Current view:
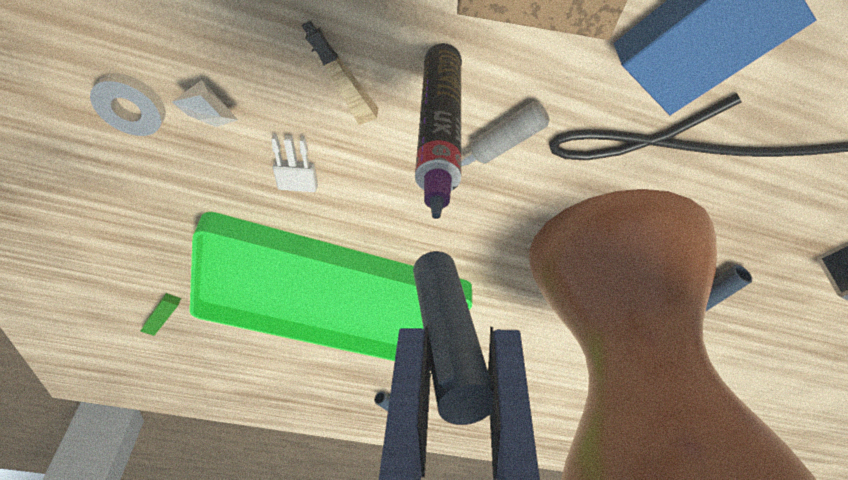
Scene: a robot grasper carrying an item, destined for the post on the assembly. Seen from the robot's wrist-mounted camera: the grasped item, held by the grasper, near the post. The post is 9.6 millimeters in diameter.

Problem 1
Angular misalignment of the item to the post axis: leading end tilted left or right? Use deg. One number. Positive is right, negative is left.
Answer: -9
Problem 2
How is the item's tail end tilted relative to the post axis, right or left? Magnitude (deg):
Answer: Right, 9°
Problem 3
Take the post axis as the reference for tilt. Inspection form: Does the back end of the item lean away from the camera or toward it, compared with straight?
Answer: The back end leans 19° toward the camera.
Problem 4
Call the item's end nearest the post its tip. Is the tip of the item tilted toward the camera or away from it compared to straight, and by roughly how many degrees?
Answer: Away from the camera, 19°
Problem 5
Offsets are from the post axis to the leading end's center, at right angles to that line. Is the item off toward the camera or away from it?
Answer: away
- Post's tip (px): [436, 216]
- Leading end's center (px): [434, 268]
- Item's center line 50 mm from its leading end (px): [463, 389]
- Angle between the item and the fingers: 11°
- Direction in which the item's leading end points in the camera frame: [-0.12, -0.53, 0.84]
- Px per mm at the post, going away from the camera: 2.1
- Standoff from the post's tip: 12.1 mm
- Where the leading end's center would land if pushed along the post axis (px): [435, 239]
